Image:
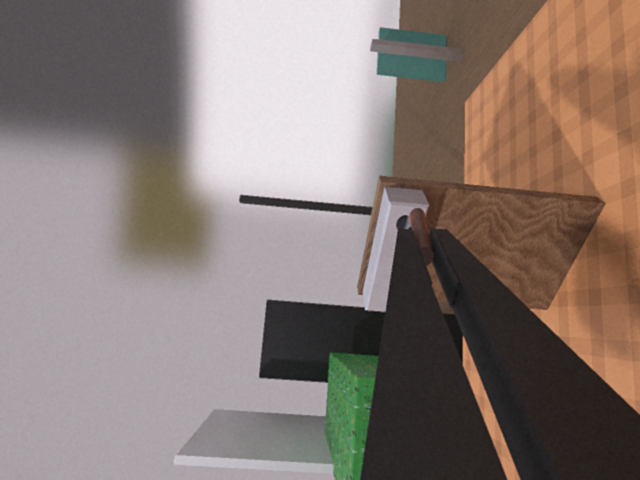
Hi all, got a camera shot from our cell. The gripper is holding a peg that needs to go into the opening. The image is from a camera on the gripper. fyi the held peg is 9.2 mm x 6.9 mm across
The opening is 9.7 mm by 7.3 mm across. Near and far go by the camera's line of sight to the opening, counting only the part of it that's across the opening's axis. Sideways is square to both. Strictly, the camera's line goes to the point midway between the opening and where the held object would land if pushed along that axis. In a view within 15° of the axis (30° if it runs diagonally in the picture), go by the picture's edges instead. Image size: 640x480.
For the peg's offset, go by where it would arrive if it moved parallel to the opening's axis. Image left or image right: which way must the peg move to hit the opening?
Image left
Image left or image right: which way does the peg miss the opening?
Image right
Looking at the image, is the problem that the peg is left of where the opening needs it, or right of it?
It's right of it.
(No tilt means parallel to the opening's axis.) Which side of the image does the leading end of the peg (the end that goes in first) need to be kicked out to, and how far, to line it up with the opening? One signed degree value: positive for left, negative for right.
6°
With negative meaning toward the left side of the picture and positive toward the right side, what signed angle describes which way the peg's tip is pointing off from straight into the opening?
+6°
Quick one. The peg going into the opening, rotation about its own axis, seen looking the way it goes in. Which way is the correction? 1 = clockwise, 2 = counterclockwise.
1
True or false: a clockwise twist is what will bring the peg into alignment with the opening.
True
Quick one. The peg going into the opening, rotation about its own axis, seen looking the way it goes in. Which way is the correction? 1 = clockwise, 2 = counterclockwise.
1
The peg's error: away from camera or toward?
Toward the camera.
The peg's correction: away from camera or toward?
Away from the camera.
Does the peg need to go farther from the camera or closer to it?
Farther from the camera, by 14.1 mm.
